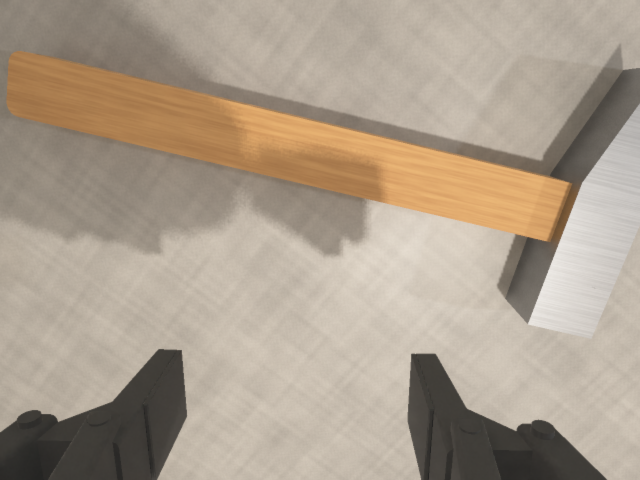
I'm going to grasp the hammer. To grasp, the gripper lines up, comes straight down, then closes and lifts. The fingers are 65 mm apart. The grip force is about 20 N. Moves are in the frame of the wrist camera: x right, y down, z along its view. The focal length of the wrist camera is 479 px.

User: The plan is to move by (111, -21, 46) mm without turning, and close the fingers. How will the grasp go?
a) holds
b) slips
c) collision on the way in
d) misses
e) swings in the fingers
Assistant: d

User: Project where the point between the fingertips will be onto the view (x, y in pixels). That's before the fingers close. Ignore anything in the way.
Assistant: (589, 295)

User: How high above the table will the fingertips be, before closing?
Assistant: 38 mm

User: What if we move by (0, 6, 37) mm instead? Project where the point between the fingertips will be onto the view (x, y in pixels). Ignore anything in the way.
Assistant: (301, 371)

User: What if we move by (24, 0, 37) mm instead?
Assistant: (367, 354)

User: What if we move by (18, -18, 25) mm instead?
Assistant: (352, 310)

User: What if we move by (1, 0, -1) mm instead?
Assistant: (301, 386)

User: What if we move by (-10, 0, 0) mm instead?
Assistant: (260, 385)

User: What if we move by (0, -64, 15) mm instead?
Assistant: (298, 172)

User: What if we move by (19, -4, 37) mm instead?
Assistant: (354, 343)

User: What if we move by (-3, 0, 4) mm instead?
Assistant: (287, 381)
